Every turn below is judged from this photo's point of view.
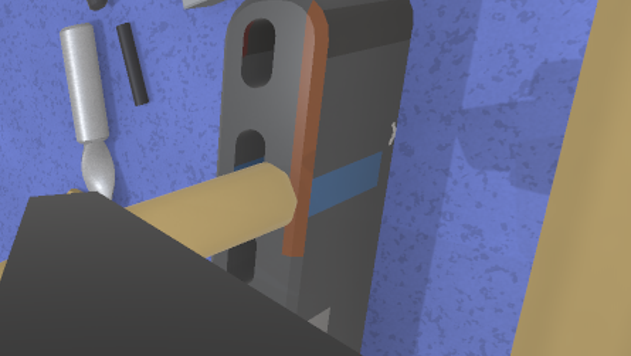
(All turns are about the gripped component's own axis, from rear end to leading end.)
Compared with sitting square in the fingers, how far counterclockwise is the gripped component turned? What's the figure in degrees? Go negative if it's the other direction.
28
